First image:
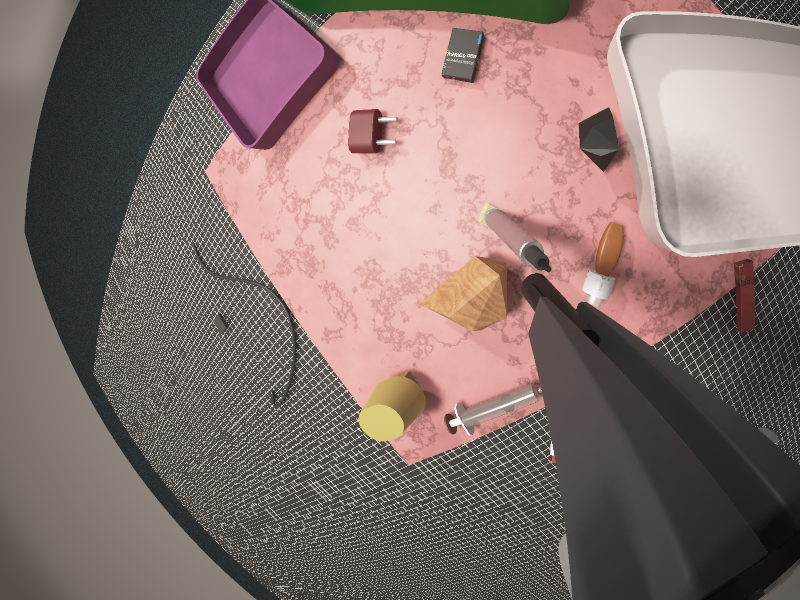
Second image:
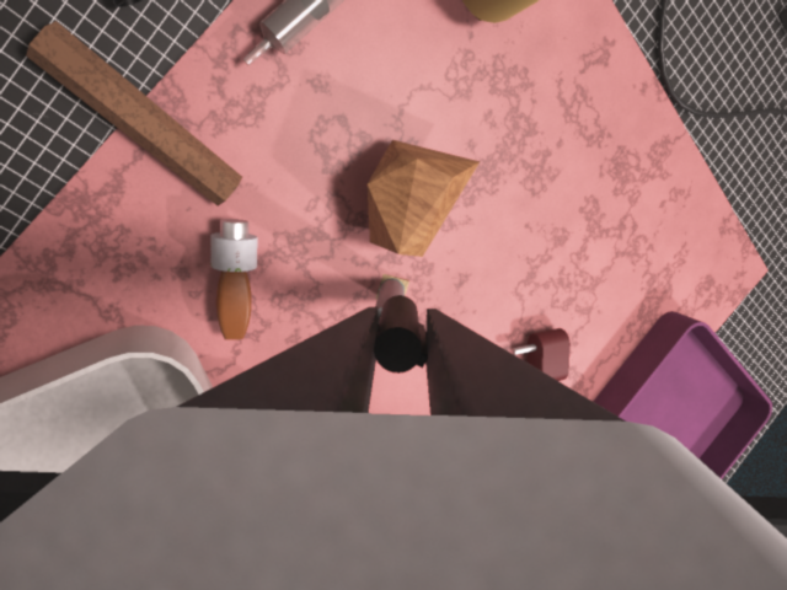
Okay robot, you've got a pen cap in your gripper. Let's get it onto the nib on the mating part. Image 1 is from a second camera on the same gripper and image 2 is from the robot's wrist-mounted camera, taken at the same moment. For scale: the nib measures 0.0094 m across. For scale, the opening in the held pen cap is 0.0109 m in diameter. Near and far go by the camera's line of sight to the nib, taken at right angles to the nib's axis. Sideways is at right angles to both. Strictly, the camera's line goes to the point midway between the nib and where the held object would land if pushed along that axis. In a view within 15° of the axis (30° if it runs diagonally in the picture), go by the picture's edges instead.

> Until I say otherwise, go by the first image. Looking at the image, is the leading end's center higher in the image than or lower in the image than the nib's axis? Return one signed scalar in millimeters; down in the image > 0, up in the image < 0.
10.9
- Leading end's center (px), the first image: [534, 286]
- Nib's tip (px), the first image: [548, 269]
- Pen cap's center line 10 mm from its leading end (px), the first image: [541, 295]
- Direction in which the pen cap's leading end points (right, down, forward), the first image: [-0.02, -0.42, 0.91]
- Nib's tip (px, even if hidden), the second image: [385, 336]
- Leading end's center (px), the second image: [399, 312]
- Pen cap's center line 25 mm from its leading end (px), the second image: [398, 328]
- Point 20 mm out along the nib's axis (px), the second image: [383, 350]
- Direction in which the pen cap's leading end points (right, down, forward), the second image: [0.02, -0.18, 0.98]
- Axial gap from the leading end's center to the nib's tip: 0.1 mm
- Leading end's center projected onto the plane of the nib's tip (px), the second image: [399, 312]
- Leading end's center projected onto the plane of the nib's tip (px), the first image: [534, 286]
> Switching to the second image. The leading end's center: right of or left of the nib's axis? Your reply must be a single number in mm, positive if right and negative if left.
5.5
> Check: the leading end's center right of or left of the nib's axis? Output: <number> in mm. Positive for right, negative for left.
5.5
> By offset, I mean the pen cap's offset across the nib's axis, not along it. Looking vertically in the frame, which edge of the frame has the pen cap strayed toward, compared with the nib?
The top edge
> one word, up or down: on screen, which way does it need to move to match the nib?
down
